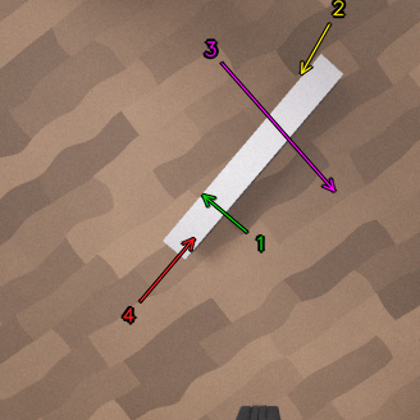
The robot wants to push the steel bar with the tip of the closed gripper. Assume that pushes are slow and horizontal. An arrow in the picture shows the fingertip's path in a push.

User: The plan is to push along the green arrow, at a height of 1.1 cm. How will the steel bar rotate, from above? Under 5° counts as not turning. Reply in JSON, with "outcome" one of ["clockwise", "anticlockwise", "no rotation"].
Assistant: {"outcome": "clockwise"}
